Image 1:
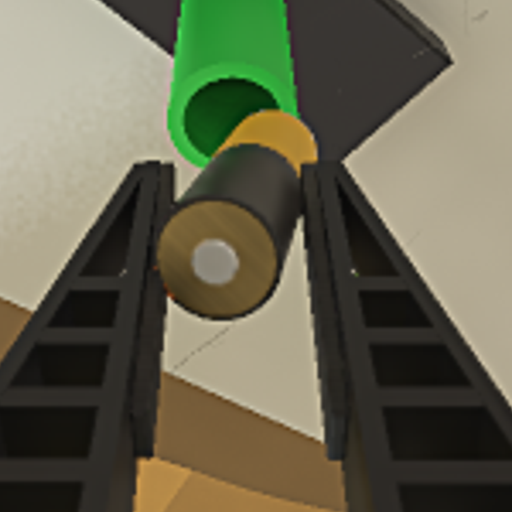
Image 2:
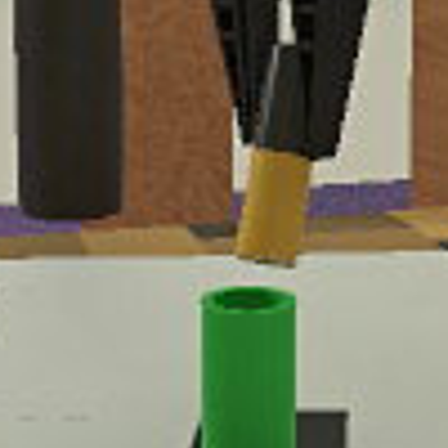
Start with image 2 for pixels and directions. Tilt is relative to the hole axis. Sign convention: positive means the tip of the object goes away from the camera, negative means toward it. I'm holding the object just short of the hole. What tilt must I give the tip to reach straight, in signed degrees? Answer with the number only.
19
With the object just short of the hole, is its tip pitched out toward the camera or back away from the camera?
Out toward the camera
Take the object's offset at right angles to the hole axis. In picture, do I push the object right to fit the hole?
No
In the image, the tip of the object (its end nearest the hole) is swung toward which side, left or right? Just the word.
left
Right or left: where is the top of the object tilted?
right
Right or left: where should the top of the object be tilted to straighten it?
left
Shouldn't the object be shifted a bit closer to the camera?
No
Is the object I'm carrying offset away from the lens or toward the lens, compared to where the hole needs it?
It's offset toward the lens.
